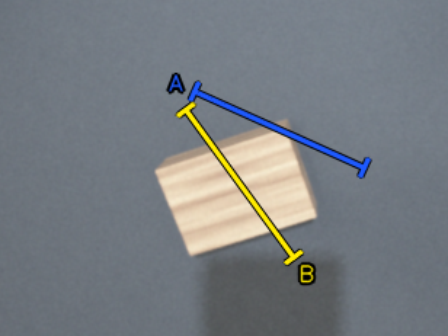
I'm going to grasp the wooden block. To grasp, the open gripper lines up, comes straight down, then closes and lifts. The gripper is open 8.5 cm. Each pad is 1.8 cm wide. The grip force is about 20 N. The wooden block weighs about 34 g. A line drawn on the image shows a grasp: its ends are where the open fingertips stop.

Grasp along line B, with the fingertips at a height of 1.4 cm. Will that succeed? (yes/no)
yes
